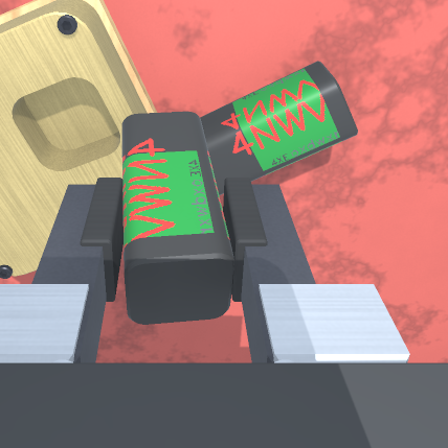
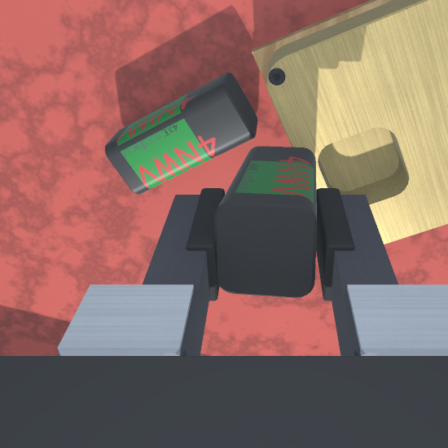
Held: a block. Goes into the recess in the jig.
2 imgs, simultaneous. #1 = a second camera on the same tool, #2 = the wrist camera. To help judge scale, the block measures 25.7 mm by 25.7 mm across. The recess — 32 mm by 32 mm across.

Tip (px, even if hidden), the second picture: (281, 179)
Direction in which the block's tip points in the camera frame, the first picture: [-0.10, -0.58, 0.81]
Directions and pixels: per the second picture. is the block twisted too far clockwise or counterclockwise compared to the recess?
clockwise
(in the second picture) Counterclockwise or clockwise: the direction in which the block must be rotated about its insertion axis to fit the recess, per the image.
counterclockwise
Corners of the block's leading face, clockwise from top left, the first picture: (123, 114), (198, 111), (196, 167), (127, 171)
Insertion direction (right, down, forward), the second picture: [0.01, -0.38, 0.93]
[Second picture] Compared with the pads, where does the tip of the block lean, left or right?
Right
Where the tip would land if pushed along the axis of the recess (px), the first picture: (161, 128)
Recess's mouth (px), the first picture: (67, 126)
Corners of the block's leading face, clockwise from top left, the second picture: (249, 147), (313, 149), (311, 210), (249, 207)
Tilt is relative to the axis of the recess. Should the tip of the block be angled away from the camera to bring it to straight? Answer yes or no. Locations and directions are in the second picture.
no
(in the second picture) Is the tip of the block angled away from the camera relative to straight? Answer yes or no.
yes
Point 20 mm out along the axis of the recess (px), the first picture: (55, 155)
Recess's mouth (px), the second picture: (363, 170)
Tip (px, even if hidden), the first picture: (161, 142)
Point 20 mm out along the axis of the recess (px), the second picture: (374, 195)
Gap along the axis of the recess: 10.0 mm
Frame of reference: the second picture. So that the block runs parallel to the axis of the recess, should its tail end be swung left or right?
Right
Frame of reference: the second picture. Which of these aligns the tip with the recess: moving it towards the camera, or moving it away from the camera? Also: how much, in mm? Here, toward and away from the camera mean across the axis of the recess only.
Away, 8.6 mm
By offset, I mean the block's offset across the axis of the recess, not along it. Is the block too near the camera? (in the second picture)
Yes
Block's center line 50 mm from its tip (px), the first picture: (176, 267)
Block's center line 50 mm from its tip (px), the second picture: (267, 238)
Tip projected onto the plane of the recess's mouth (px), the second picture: (280, 167)
